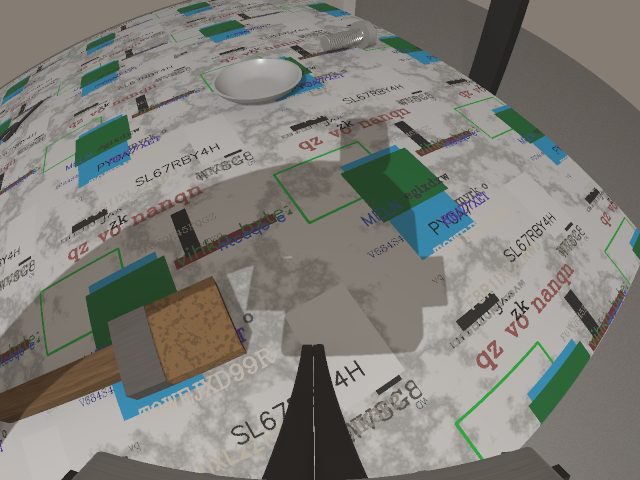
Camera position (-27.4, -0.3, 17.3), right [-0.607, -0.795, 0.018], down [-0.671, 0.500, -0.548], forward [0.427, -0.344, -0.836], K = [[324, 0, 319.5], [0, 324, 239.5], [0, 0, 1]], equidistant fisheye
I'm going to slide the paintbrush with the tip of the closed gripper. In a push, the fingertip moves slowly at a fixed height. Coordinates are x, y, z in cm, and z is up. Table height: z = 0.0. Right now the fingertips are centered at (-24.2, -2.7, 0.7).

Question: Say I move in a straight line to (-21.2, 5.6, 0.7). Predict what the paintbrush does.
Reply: It slides along with almost no turn.

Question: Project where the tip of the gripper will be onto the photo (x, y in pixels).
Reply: (156, 389)
